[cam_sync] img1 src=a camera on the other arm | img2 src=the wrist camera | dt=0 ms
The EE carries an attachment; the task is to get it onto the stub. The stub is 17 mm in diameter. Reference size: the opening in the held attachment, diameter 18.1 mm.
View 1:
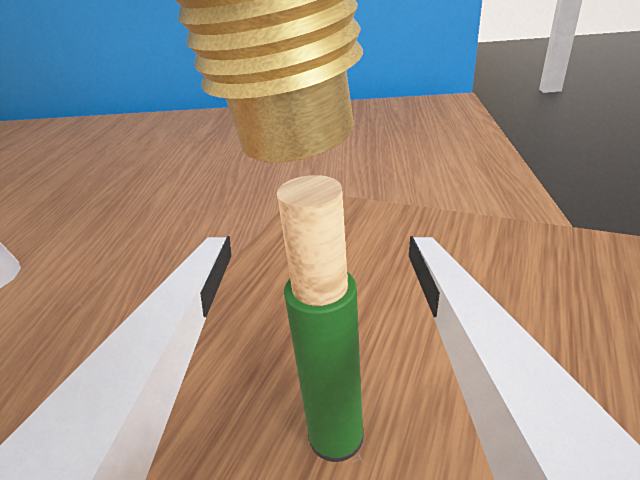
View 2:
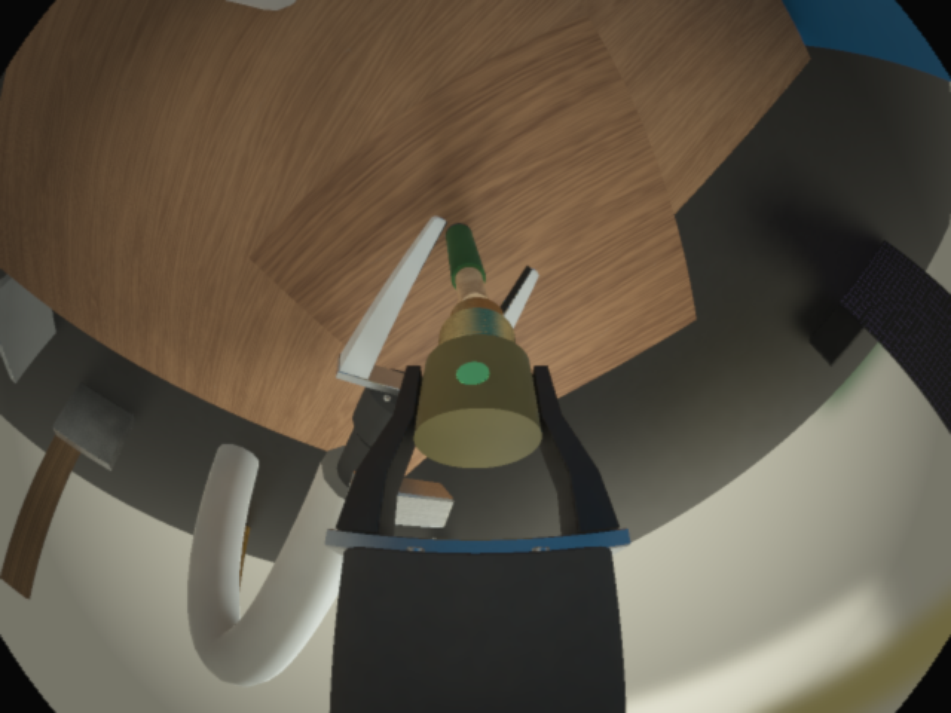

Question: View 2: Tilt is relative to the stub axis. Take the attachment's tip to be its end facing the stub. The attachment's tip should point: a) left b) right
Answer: a
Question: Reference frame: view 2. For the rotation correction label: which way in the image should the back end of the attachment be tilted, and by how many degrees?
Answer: Right, 7°
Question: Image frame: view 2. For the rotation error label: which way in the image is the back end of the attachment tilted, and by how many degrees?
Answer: Left, 7°
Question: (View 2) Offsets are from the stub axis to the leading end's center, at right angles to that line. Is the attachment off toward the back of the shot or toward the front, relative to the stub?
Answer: Toward the front
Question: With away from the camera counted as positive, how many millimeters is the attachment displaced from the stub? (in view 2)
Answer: -1.8 mm
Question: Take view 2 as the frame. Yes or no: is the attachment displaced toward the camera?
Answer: Yes
